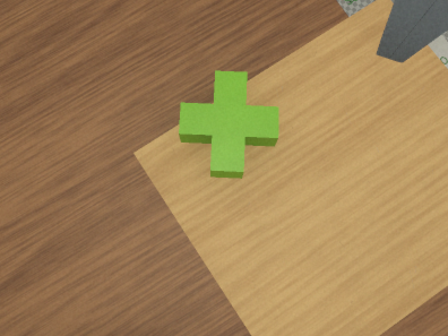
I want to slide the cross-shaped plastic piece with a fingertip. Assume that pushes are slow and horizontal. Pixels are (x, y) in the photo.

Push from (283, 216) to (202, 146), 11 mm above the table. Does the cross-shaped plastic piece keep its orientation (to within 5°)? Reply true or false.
false
